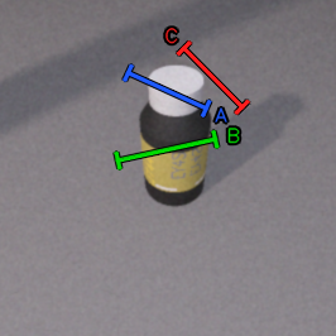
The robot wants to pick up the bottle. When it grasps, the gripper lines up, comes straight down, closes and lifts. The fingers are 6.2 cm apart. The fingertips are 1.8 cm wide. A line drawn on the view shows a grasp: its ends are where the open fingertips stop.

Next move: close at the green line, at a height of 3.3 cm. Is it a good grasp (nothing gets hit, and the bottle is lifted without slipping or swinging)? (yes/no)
yes
